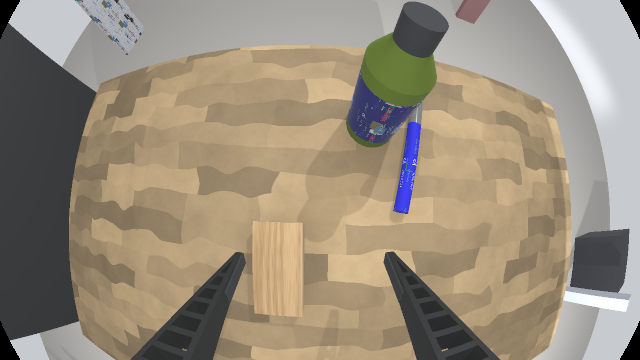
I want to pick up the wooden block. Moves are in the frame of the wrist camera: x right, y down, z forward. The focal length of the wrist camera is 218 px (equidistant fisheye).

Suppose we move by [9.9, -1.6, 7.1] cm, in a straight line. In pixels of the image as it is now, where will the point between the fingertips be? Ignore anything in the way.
[415, 214]

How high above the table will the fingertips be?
1.5 cm

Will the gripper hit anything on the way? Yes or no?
No

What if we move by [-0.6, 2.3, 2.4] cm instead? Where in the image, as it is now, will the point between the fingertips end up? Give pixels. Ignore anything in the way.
[307, 277]

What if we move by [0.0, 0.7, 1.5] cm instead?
[314, 261]

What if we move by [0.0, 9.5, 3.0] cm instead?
[315, 339]
